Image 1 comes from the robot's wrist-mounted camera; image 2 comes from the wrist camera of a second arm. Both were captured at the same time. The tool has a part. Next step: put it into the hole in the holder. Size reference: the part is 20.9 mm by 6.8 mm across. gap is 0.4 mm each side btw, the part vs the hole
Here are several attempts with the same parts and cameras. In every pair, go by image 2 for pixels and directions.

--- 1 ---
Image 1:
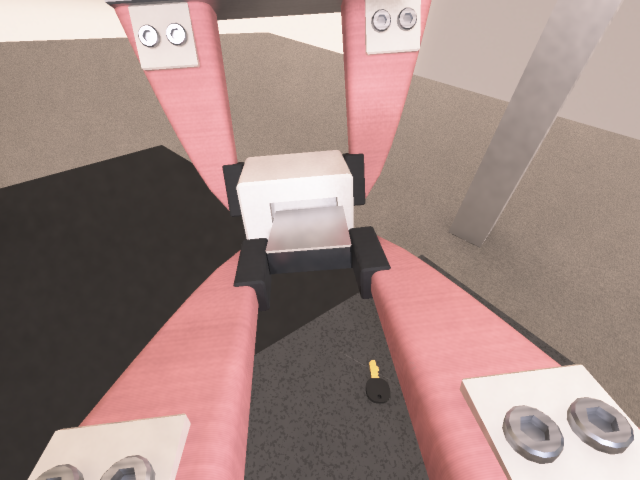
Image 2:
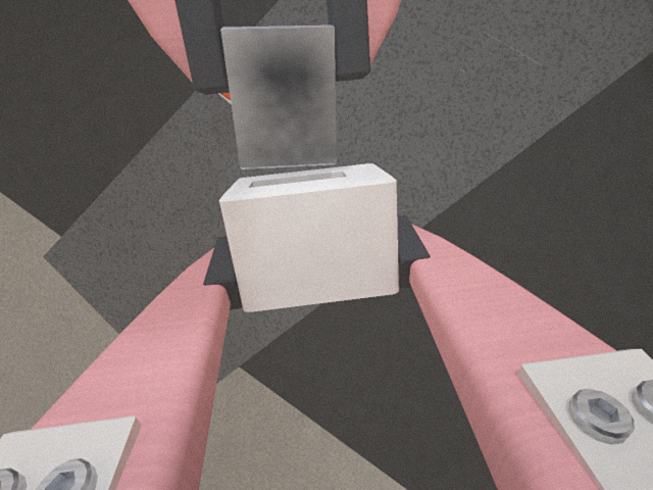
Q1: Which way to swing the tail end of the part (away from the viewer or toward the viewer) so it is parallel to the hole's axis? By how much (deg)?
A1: away, 4 deg
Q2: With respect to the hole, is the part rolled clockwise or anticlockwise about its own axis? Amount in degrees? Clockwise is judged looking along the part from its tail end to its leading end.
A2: anticlockwise, 1 deg

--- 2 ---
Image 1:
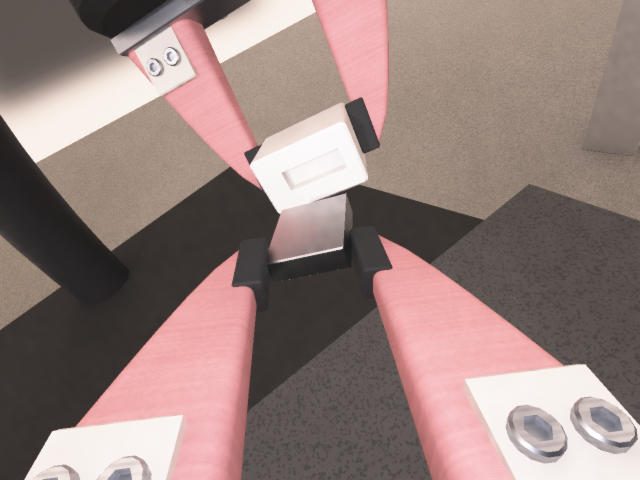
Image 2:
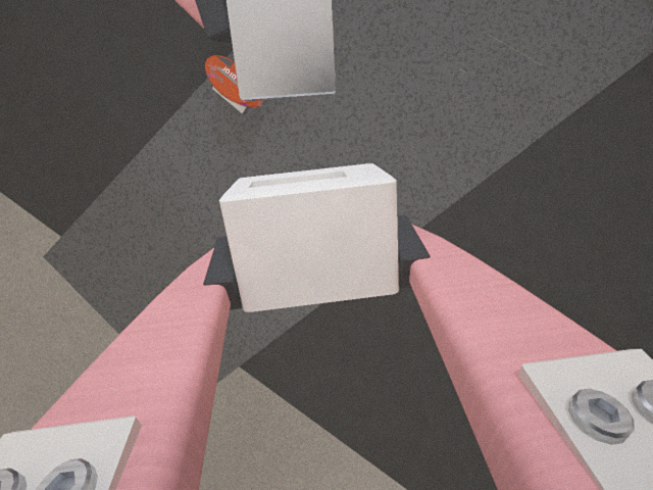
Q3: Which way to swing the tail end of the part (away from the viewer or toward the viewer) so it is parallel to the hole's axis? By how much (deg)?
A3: toward, 1 deg
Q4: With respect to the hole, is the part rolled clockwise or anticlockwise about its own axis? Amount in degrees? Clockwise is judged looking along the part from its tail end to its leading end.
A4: clockwise, 6 deg
